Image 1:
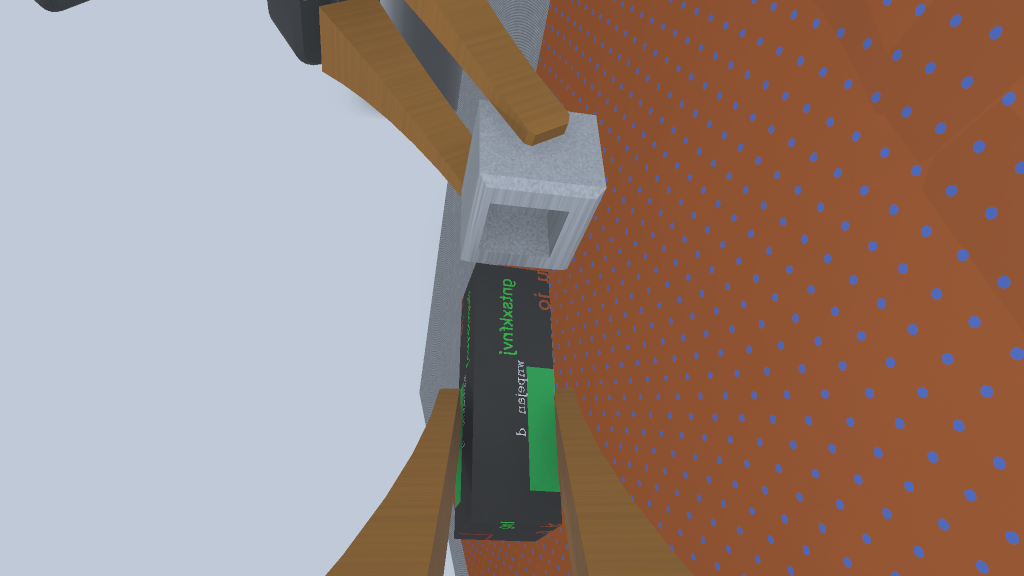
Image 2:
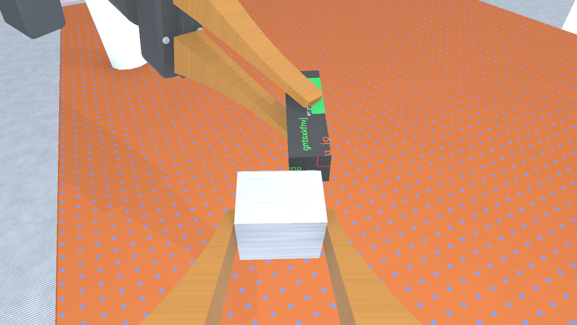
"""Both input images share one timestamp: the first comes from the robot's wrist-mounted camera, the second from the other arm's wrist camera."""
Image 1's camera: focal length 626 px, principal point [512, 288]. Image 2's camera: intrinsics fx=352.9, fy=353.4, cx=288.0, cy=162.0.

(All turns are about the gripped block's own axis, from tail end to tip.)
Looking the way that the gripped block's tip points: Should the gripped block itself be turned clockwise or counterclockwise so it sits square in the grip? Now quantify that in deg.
counterclockwise, 14.5°
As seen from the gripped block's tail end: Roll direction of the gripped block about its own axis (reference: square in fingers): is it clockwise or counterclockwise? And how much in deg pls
clockwise, 14.5°
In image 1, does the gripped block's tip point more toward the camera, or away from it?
away
